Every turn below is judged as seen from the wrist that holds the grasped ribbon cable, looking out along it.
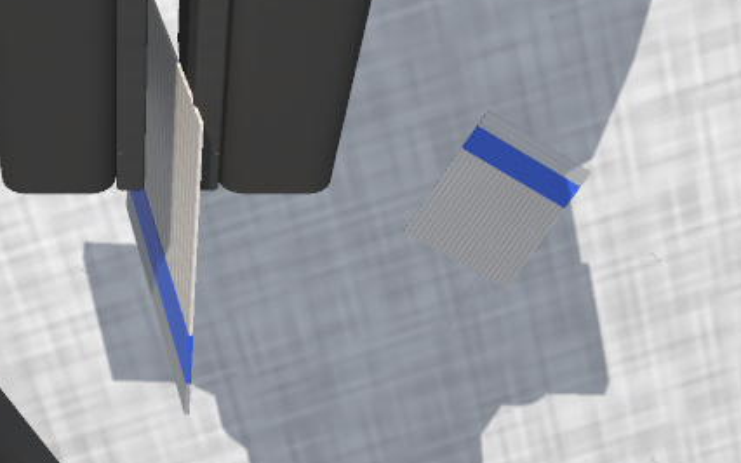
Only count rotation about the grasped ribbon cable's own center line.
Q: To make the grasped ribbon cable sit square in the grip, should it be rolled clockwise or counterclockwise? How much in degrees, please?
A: Clockwise, 10 degrees
